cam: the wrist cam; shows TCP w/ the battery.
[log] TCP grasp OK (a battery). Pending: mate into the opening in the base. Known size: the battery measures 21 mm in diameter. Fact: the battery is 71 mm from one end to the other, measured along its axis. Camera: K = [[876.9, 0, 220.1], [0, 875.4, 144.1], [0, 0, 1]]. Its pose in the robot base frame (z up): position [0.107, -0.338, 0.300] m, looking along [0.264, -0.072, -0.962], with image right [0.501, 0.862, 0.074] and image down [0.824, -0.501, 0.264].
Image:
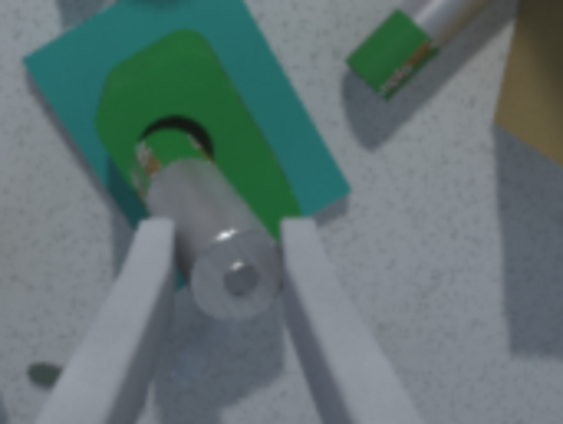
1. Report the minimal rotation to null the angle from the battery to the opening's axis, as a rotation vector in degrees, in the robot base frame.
[8, -9, 0]
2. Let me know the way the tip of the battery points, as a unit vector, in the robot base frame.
[-0.15, -0.14, -0.98]
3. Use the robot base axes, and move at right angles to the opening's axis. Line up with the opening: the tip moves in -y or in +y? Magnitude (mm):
3 mm +y
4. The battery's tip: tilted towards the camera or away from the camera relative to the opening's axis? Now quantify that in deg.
4° towards
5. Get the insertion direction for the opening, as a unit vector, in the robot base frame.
[0.00, 0.00, -1.00]
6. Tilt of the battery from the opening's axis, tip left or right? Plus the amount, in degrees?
11° left
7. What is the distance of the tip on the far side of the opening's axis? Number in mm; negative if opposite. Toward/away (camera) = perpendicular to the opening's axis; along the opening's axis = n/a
1
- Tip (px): (166, 164)
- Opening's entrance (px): (175, 153)
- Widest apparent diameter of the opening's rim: 78 px
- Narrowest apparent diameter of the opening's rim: 74 px
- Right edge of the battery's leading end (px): (202, 159)
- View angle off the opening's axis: 16°
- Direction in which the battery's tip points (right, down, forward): [-0.27, -0.31, 0.91]
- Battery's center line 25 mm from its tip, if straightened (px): (168, 193)
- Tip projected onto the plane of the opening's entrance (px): (166, 158)
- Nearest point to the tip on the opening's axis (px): (176, 159)
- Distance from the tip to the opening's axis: 3 mm
